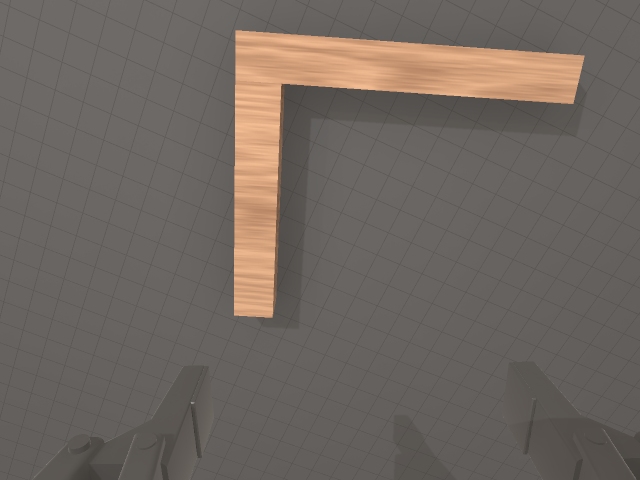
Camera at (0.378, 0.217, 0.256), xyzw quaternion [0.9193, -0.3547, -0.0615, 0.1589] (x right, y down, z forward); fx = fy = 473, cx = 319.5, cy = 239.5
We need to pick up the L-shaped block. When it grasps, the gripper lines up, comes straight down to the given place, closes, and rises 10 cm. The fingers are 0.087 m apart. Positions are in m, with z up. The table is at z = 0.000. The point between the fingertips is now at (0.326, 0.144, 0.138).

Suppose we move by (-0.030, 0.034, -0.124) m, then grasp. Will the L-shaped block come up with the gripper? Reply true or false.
true

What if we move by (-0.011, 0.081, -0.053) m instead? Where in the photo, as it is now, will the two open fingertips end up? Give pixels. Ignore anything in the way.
(61, 179) and (299, 176)

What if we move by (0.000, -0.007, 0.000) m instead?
(227, 405) and (517, 401)

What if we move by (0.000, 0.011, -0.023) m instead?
(203, 328) and (461, 325)
